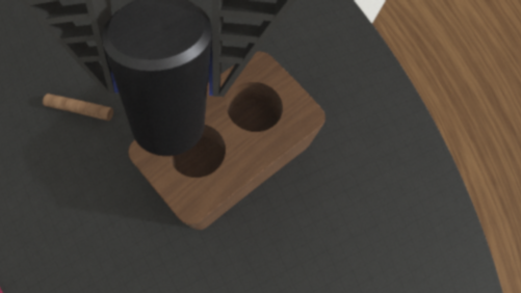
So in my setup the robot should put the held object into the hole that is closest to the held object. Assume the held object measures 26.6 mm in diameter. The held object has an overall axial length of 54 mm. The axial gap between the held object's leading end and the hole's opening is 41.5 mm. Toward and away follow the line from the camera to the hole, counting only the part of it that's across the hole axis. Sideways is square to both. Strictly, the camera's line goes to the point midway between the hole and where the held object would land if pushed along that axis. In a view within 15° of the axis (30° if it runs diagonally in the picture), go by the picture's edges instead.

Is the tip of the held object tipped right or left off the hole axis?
Left

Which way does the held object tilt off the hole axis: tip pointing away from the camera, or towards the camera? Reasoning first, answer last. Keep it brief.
If it were straight, the held object would be seen about 23° from end-on
It's seen about 28° from end-on
Its tail end leans 28 - 23 = 5° away from the camera, so its tip points towards the camera
Answer: Towards
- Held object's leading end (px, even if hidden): [168, 125]
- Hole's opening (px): [196, 150]
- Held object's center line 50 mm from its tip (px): [157, 35]
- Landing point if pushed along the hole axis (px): [183, 155]
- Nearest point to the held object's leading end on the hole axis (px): [185, 119]
